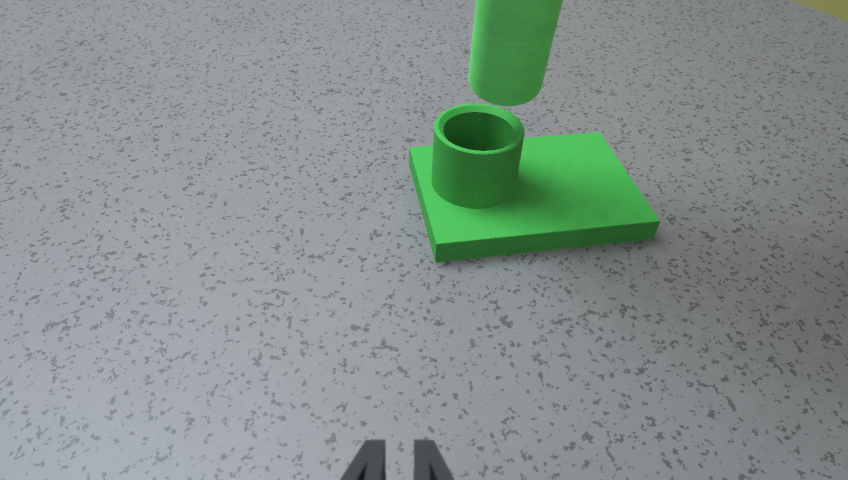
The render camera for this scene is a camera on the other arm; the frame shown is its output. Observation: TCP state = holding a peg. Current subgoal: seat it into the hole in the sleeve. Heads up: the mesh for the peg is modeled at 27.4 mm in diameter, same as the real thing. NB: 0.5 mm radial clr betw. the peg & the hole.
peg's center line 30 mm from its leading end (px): (516, 14)
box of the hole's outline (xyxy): [443, 107, 515, 147]
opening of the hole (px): (479, 126)
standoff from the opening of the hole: 20.2 mm
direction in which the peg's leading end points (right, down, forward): [0.00, 0.51, 0.86]
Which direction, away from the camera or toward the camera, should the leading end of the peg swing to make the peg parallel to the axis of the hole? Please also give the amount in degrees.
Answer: toward, 15.6°
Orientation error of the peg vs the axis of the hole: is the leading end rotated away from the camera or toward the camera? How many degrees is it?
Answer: away, 15.6°
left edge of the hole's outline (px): (443, 123)
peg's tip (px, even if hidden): (504, 81)
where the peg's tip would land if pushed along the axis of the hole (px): (498, 127)
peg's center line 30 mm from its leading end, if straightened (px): (515, 1)
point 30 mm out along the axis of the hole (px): (487, 56)
